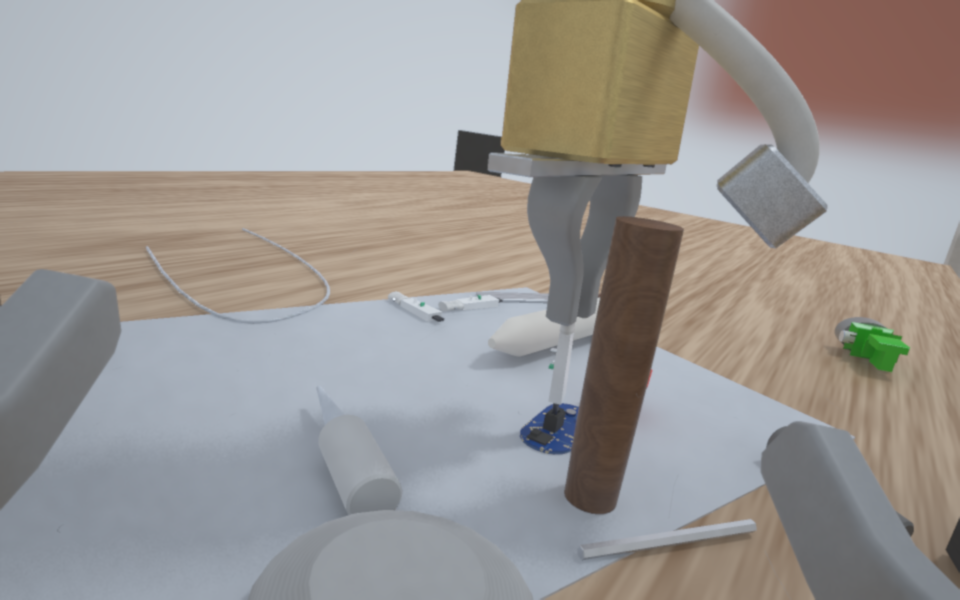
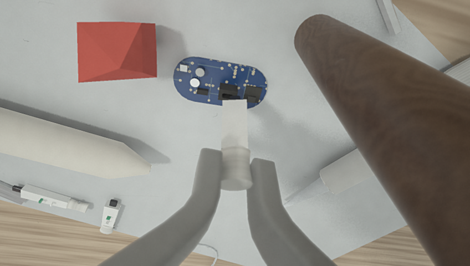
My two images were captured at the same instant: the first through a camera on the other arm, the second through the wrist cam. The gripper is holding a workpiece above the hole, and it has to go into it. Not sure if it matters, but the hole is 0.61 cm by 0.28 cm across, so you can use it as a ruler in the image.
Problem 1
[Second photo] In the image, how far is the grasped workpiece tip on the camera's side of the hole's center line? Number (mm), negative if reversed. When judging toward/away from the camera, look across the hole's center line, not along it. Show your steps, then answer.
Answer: The second photo: leading end at (234, 97), hole at (227, 96)
The first photo: leading end at (554, 411), hole at (555, 412)
Let g be the gap along the axis, d the offset away from the second photo's camera, and s the offset to the right in the second photo
s ≈ 3.8 mm
In the second photo it looks 0.4 mm out along the axis: 0.48 g + 0.88 d - 0.03 s = 0.4
In the first photo it looks 0.0 mm out along the axis: 0.9 g + 0.09 d - 0.43 s = 0.0
Solving: g = 1.9 mm, d = -0.4 mm
Final answer: 0.4
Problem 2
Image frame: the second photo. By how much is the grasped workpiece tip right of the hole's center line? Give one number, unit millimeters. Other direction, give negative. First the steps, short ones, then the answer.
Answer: Leading end at (234, 97), hole at (227, 96)
Gap along the axis ≈ 1.9 mm
Pushed straight in, it lands at (234, 95)
Its miss has a component of 7.2 px right
Scale that way ≈ 1.89 px/mm
Offset = 7.2 / 1.89 = 3.8 mm
Final answer: 3.8
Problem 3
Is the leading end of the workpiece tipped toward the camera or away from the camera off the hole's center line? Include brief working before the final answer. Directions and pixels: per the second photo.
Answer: Leading end at (234, 97)
50 mm back along its center line: (234, 172)
If it were straight, that would be at (234, 169)
The difference has a component of 3.3 px away from the camera
At about 1.98 px/mm, that's 3.3 / 1.98 = 1.7 mm
Its tail end leans asin(1.7 / 50) = 2° that way, so its leading end points toward the camera
Final answer: Toward
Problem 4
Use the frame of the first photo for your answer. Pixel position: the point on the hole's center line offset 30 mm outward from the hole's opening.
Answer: (566, 353)
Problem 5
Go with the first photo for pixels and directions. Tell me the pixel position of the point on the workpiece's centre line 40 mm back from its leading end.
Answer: (566, 331)
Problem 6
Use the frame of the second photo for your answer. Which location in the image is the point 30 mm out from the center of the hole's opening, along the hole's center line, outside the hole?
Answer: (225, 130)
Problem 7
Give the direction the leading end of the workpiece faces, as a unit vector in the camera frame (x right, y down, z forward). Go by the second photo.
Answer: [0.00, -0.64, 0.77]
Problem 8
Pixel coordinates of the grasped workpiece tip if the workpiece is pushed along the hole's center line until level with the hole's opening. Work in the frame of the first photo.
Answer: (554, 415)
